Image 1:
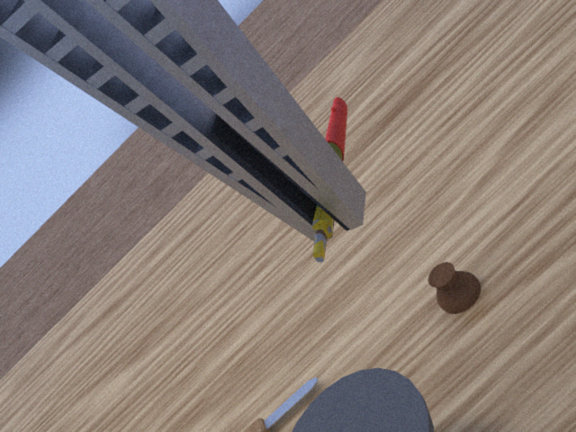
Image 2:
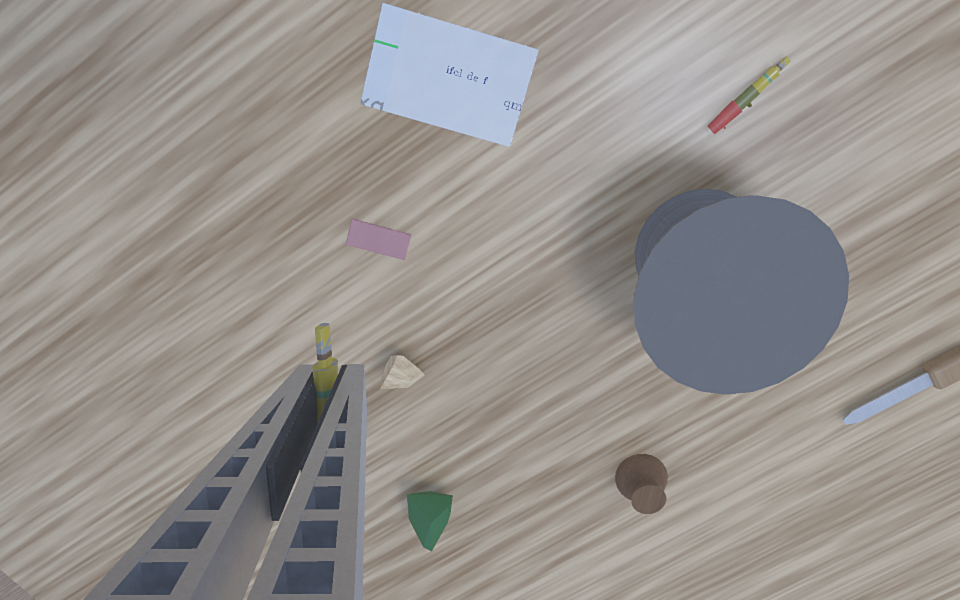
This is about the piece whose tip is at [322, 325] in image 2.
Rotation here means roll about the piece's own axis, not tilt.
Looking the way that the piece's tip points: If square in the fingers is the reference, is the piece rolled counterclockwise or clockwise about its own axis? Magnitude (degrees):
Counterclockwise, 19.2°
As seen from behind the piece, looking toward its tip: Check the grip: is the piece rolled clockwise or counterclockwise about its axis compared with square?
Counterclockwise
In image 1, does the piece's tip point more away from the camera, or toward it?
Toward
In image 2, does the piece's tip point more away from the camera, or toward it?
Toward
